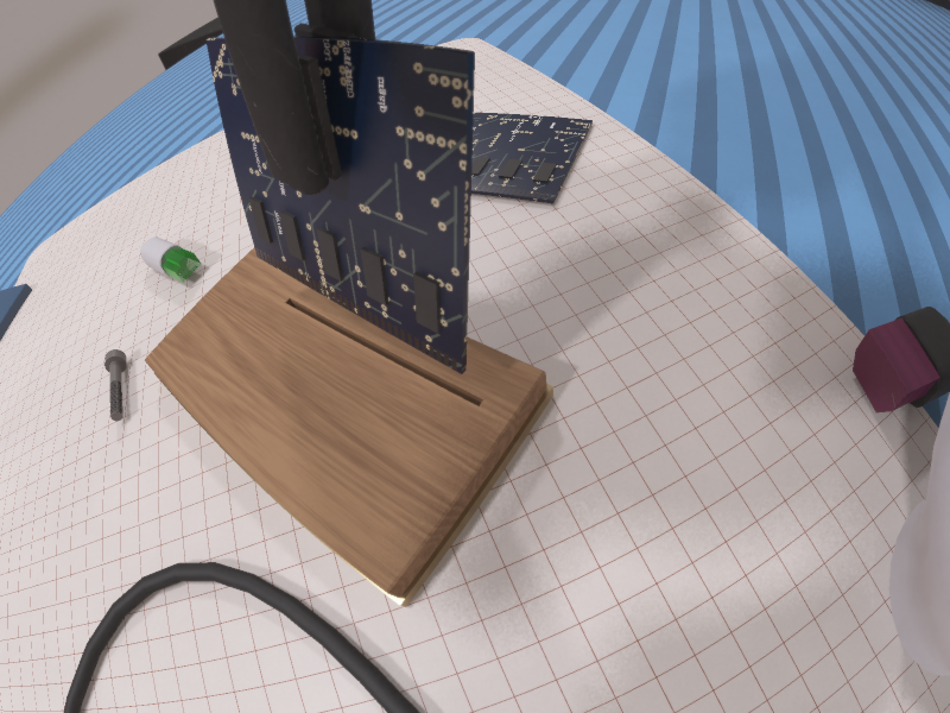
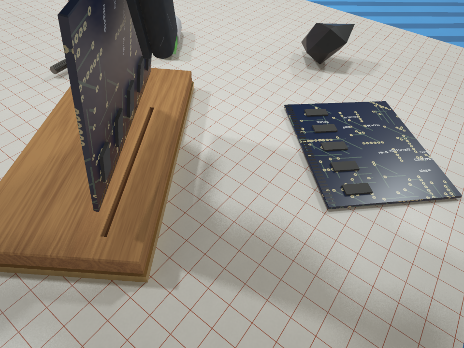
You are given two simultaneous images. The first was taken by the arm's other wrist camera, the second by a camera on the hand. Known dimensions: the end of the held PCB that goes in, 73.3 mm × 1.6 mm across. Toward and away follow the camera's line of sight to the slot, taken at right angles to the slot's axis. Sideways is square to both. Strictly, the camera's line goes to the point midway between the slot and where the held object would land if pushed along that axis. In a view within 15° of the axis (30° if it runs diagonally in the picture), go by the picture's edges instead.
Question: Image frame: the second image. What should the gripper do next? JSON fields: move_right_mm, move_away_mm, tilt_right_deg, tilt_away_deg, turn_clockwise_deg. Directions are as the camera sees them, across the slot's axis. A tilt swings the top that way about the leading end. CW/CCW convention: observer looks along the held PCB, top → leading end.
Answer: {"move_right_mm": -0.9, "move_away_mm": -1.5, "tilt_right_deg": -9, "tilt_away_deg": 10, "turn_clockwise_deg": 0}
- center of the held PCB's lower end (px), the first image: (343, 304)
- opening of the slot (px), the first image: (367, 343)
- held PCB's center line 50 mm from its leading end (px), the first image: (309, 107)
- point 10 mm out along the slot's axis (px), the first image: (353, 319)
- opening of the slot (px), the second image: (132, 159)
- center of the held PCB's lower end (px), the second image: (127, 129)
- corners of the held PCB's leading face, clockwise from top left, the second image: (146, 73), (149, 74), (100, 208), (95, 207)
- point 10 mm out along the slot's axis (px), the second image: (128, 141)
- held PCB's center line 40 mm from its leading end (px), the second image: (127, 33)
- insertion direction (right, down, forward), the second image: [-0.06, 0.67, 0.74]
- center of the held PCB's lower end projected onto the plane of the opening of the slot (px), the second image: (134, 156)
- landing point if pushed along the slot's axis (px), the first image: (363, 340)

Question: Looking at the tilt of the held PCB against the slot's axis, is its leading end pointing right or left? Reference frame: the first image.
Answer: left

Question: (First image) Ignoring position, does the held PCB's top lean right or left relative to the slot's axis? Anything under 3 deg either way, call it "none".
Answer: right
